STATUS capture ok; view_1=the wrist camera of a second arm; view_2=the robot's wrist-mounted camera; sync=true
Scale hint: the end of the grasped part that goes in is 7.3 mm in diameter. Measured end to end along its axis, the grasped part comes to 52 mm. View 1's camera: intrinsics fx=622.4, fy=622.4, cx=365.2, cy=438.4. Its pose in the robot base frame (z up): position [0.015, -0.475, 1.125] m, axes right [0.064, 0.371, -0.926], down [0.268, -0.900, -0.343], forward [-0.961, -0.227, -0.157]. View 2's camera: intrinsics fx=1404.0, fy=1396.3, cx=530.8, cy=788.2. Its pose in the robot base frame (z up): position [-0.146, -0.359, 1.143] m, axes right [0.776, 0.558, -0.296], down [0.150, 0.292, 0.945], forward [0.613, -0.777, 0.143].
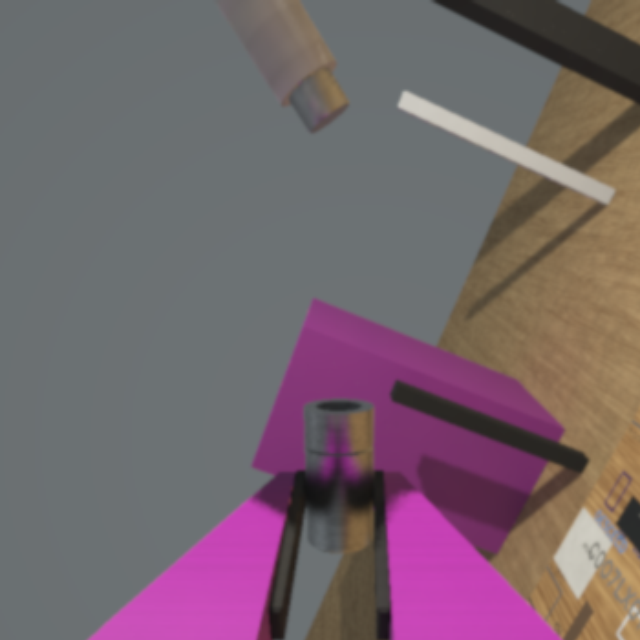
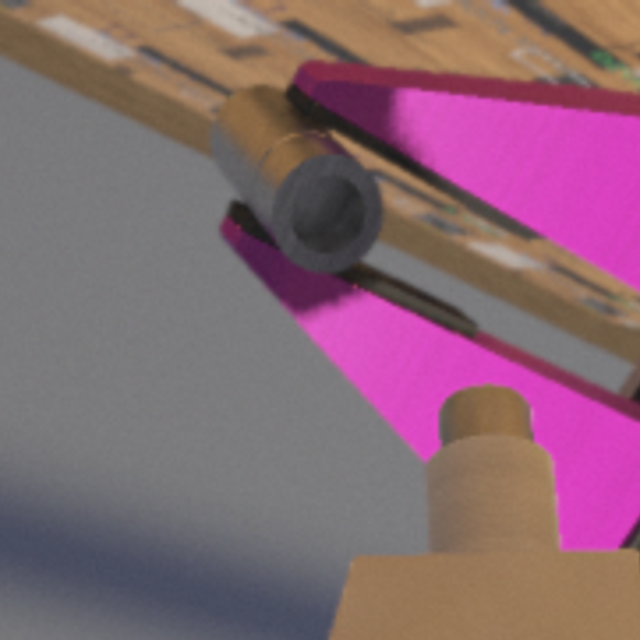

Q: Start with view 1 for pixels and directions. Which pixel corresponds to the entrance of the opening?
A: (338, 406)
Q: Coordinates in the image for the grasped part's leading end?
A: (330, 118)
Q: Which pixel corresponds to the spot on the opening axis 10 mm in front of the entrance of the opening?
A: (338, 345)
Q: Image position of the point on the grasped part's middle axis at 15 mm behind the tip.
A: (269, 20)
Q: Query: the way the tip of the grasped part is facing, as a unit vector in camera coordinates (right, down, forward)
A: [0.56, 0.79, 0.26]
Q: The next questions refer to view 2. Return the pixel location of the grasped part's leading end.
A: (484, 410)
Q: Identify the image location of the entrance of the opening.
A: (328, 215)
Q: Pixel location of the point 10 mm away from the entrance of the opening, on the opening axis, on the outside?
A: (361, 251)
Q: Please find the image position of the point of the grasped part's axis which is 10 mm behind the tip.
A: (492, 523)
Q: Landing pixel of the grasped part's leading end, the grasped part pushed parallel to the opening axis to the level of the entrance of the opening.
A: (315, 217)
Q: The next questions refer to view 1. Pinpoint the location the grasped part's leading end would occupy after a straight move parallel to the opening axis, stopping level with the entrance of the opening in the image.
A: (334, 404)
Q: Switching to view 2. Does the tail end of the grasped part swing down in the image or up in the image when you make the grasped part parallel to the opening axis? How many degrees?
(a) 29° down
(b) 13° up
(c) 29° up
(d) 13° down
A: c
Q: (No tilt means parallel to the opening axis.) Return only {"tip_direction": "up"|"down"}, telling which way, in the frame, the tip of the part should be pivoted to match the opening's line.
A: {"tip_direction": "down"}
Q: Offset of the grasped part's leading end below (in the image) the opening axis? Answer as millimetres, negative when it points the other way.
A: 0
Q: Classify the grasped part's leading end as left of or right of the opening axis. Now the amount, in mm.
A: Left, 1 mm
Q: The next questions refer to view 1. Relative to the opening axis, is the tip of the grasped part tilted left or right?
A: Right
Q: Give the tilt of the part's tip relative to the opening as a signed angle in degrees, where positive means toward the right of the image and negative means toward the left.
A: +34°
